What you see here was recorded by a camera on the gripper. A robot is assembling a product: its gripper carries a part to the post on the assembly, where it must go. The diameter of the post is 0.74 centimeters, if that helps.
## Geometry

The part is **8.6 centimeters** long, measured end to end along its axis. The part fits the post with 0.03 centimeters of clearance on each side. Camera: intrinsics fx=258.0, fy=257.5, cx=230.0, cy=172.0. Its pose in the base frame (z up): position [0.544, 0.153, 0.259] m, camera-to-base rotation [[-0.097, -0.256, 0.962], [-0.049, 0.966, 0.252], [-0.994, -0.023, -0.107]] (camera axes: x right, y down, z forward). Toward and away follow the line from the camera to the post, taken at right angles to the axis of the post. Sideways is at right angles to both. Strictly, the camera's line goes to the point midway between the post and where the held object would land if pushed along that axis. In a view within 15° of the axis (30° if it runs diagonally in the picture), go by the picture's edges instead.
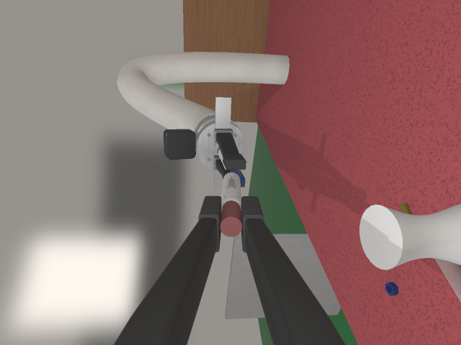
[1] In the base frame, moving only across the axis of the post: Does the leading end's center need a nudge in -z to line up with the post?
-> Yes

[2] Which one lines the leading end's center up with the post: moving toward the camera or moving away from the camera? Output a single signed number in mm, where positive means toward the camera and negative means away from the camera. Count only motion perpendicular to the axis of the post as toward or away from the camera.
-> -5.2

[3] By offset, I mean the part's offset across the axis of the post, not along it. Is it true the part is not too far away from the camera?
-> Yes

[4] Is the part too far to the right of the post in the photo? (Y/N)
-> N

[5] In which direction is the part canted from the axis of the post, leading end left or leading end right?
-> Right

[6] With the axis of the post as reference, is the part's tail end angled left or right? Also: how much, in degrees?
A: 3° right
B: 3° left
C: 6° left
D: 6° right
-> C

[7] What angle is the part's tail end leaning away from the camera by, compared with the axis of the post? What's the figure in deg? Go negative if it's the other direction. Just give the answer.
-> -5

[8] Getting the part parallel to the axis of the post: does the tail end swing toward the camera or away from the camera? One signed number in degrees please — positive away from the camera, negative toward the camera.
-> 5

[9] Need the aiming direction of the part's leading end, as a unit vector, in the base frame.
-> [0.99, 0.02, -0.10]

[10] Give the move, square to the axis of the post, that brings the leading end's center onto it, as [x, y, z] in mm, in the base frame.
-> [0.3, 1.3, -8.1]

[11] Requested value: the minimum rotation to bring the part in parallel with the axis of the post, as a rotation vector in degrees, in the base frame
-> [0, -8, -1]
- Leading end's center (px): [231, 180]
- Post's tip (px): [239, 180]
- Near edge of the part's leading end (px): [227, 173]
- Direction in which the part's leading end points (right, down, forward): [0.01, -0.24, 0.97]

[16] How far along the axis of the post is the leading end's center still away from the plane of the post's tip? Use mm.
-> Unclear from this far: roughly 2 to 25 mm. A closer look would settle it.
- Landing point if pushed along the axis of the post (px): [230, 178]
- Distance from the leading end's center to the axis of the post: 8.2 mm
